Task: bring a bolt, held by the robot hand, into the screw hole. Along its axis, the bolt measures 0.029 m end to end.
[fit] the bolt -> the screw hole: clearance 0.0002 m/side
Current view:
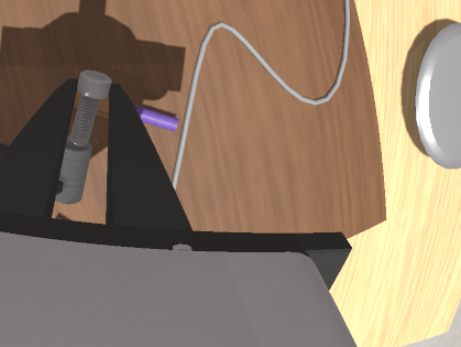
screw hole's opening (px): (75, 143)
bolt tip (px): (78, 141)
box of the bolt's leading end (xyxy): [69, 136, 87, 146]
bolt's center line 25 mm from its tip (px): (94, 84)
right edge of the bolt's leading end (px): (87, 143)
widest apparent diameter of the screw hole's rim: 20 px
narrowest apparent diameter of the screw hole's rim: 9 px
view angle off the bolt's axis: 64°
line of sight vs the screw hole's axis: 64°
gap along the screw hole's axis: 2 mm
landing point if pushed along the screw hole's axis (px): (77, 145)
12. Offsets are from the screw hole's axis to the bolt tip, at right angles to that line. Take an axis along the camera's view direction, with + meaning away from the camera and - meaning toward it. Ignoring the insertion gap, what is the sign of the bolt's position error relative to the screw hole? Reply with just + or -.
-
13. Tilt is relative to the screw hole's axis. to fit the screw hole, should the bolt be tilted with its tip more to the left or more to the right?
right
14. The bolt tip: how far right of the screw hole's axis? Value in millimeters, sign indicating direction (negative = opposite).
1
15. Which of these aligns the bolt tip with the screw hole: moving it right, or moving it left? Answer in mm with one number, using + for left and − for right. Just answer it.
1
